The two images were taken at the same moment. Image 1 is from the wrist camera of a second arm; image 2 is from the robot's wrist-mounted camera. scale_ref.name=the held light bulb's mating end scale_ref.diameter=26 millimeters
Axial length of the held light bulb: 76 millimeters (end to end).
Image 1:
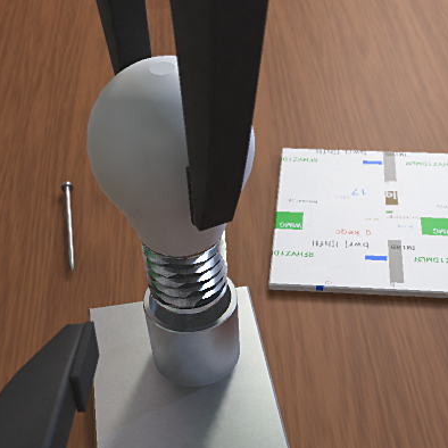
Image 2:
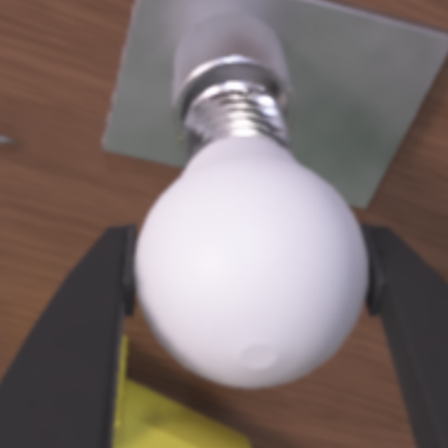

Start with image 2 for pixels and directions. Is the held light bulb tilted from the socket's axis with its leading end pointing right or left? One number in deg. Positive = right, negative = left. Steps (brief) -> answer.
Leading end at (235, 125)
50 mm back along its center line: (248, 255)
If it were straight, that would be at (248, 255)
The difference has a component of 0.2 px right
At about 5.06 px/mm, that's 0.2 / 5.06 = 0.0 mm
Its tail end leans asin(0.0 / 50) = 0° that way
Final answer: 0
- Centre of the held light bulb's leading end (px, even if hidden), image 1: (188, 287)
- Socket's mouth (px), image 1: (190, 297)
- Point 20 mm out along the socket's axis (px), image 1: (184, 252)
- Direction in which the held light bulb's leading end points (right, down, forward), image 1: [0.02, 0.65, 0.76]
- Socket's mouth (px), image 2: (234, 115)
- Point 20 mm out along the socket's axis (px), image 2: (238, 158)
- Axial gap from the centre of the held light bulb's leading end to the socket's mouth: 4.8 mm
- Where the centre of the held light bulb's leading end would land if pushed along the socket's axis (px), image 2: (234, 115)
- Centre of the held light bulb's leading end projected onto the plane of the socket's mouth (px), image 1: (190, 297)
